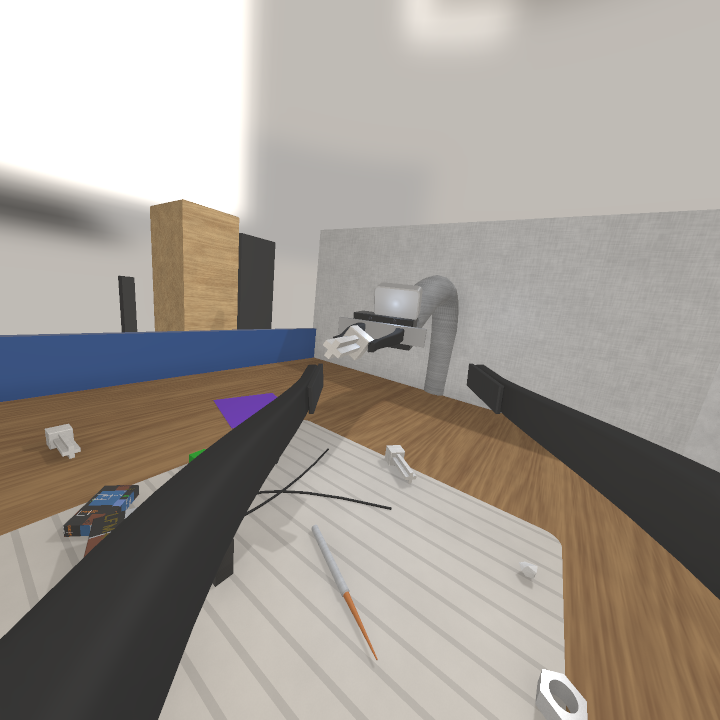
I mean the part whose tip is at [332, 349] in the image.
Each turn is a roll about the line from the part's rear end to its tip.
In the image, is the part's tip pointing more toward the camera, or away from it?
toward
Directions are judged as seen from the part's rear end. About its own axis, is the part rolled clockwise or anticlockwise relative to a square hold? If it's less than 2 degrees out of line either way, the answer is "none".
anticlockwise
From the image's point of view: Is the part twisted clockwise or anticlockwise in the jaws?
clockwise
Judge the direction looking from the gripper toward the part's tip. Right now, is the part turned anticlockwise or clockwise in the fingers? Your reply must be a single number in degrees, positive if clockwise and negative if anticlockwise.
-31
